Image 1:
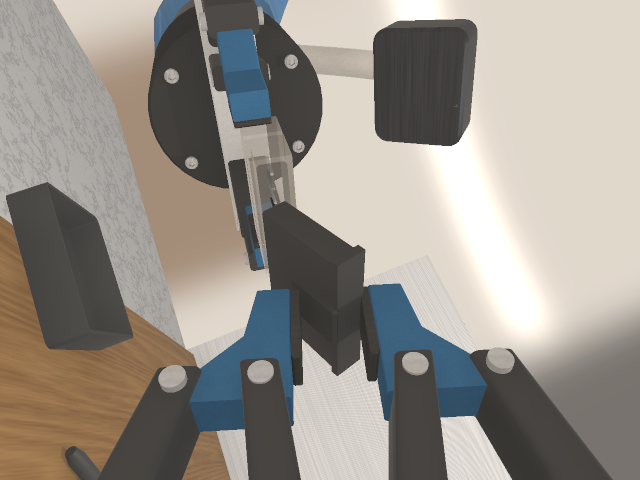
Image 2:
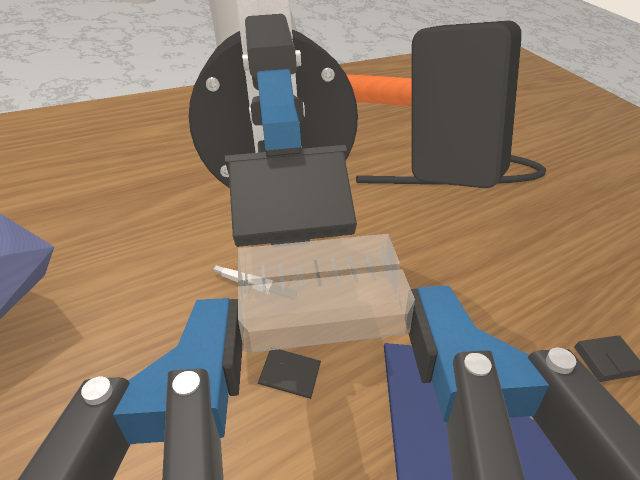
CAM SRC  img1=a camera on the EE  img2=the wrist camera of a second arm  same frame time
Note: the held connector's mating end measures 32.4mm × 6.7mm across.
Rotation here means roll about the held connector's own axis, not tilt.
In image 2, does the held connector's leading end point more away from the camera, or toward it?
Toward
